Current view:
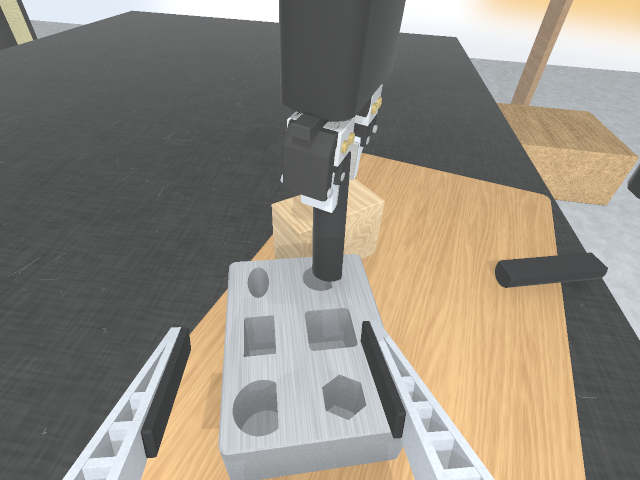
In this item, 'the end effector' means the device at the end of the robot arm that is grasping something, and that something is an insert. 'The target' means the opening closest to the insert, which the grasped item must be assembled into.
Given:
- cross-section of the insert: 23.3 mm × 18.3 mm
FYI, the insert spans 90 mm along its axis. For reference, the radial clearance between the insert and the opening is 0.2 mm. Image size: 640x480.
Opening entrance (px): (320, 277)
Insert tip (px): (329, 271)
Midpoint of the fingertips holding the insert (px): (330, 187)
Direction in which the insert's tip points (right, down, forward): [-0.02, 0.81, 0.58]
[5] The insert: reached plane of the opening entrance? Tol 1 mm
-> No
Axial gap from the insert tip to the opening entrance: 5 mm
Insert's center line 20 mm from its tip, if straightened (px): (331, 249)
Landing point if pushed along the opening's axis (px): (328, 276)
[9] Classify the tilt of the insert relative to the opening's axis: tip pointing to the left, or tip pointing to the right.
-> Right
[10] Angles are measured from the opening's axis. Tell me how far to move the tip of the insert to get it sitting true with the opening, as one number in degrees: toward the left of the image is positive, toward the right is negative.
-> 1.5°
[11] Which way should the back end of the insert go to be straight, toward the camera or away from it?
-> Toward the camera, by 5.2°.
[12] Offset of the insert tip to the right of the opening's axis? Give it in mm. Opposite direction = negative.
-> +6
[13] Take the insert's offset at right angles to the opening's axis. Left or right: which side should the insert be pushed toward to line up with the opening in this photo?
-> left
